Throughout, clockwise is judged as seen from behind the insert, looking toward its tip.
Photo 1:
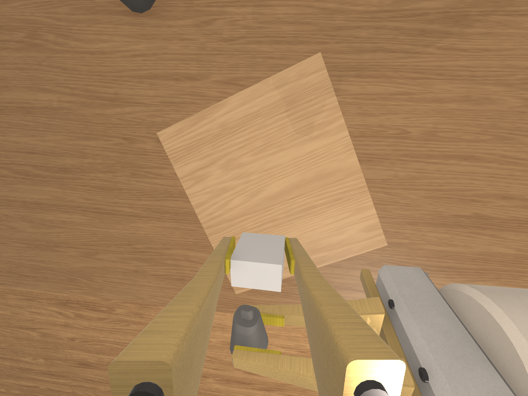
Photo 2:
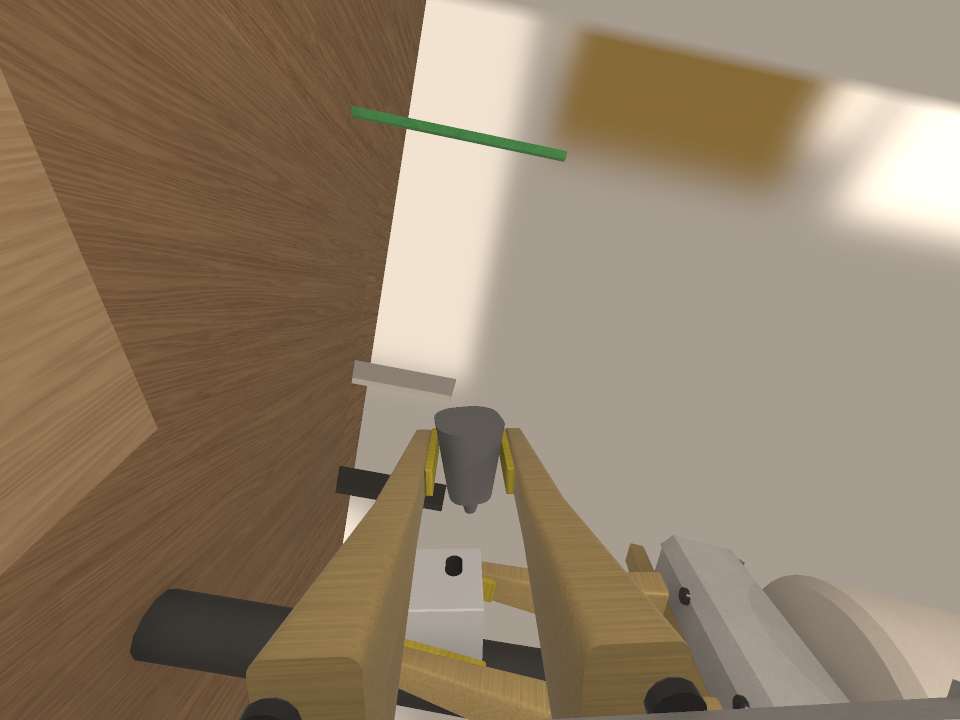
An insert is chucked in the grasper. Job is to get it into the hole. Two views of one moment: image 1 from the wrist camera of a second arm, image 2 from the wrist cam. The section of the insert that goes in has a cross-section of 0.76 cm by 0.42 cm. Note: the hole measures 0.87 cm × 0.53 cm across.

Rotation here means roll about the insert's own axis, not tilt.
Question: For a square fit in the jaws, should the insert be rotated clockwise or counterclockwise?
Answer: clockwise
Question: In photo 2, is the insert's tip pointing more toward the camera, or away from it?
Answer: away
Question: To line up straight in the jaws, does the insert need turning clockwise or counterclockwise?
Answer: clockwise
